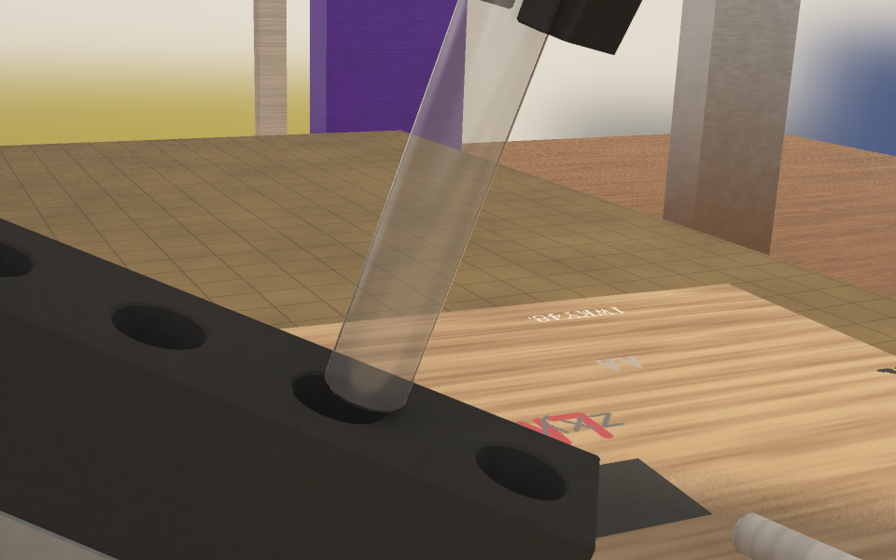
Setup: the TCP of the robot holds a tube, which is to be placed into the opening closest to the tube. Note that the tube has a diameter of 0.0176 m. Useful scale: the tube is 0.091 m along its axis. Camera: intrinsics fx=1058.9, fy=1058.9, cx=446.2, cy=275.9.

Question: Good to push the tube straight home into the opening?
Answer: No. Shift the tube 4 mm left and 2 mm to the near side. Then guide it straight in.
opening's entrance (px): (339, 396)
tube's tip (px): (364, 390)
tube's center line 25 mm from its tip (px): (404, 283)
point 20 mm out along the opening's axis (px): (369, 310)
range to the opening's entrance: 21.9 cm
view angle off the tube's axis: 63.6°
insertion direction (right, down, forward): [-0.33, 0.89, 0.31]
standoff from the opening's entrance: 2 mm
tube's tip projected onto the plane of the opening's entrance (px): (360, 400)
